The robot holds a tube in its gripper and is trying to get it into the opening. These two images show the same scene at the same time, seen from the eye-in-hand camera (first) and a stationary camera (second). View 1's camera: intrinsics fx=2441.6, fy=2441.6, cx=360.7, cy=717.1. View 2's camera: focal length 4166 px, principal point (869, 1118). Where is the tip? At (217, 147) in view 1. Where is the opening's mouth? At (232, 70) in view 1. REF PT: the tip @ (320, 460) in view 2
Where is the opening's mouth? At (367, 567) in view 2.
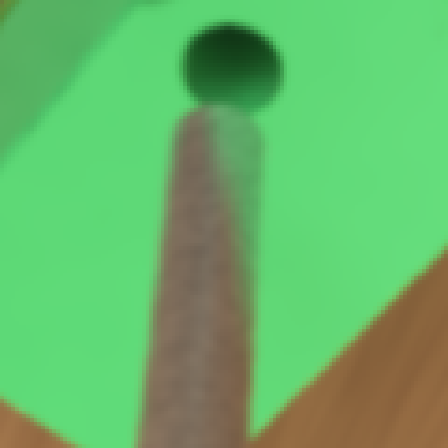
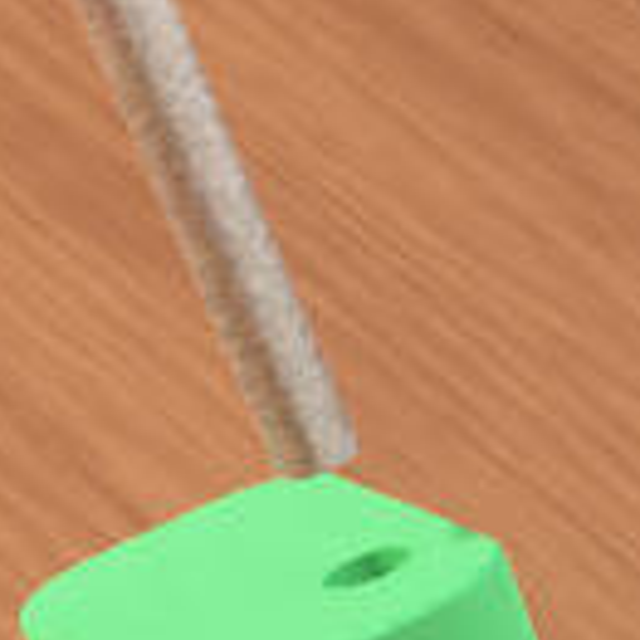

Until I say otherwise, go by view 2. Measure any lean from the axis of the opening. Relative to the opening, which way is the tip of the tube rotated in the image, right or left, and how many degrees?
Right, 2 degrees
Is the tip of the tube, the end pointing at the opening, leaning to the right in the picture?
Yes
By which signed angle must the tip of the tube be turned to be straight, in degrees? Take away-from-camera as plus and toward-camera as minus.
-3°
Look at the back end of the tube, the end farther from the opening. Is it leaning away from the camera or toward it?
Toward it
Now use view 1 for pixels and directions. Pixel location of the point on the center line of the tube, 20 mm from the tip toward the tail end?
(205, 296)
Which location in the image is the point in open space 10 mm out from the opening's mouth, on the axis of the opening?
(219, 136)
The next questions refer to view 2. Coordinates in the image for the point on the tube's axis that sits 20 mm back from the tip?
(231, 251)
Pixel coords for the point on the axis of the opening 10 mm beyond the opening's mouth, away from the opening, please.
(327, 464)
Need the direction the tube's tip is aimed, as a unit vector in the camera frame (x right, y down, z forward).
[0.32, 0.82, 0.48]
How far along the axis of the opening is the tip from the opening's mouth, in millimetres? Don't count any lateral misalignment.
10.4 mm
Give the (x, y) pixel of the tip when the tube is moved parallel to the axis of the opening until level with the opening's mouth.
(362, 567)
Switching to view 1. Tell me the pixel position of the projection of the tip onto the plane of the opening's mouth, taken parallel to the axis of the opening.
(230, 78)
